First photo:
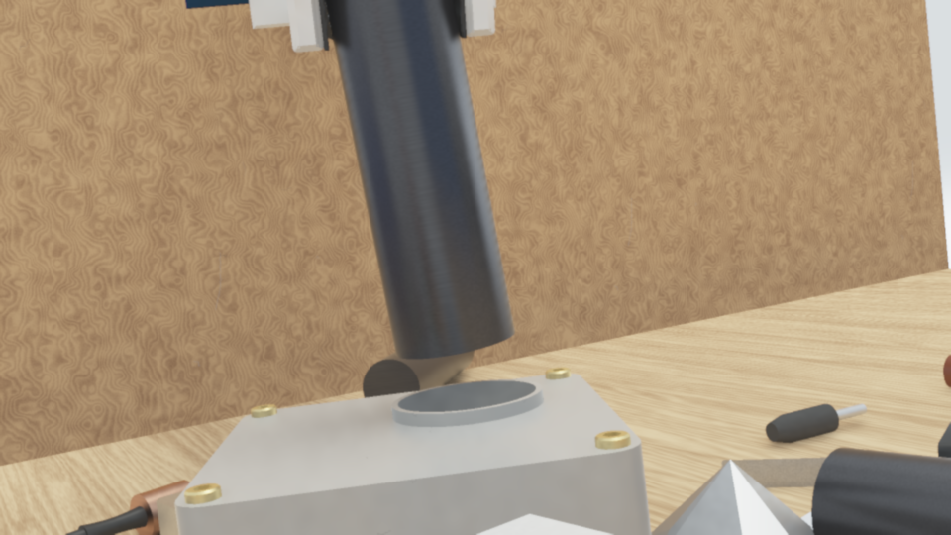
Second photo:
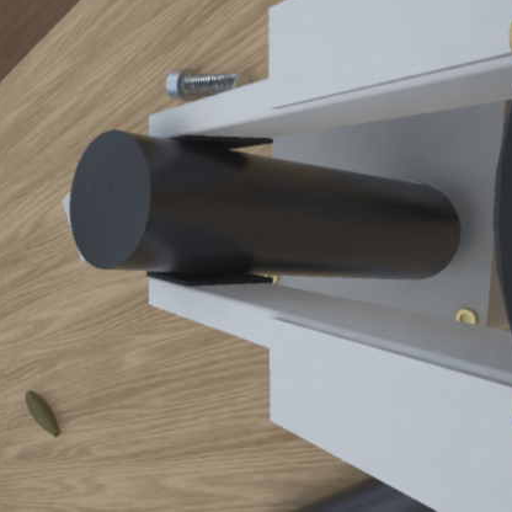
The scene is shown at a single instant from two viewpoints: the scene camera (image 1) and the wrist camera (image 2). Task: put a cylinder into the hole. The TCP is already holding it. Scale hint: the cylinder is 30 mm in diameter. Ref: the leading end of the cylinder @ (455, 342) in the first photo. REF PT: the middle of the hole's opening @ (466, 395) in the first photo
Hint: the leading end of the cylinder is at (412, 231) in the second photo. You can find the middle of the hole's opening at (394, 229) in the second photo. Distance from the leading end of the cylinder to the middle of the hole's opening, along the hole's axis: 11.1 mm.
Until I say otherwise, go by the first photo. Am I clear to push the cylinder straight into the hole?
No. Tilt the cylinder's tail end 4 deg right and 3 deg farther from the camera, pivoting on its tip. Shift the cylinder 1.2 mm right and 12.4 mm closer to the camera. Then slide it straight in.
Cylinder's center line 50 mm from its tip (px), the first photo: (417, 142)
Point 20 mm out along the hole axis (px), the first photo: (456, 312)
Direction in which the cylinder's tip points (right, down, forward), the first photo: [0.18, 0.98, 0.12]
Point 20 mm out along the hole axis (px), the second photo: (360, 229)
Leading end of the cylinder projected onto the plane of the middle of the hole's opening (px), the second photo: (431, 231)
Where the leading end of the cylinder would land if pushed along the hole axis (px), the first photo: (460, 386)

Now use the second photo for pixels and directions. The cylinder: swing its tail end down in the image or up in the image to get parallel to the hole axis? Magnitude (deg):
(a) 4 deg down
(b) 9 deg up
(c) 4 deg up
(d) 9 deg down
a
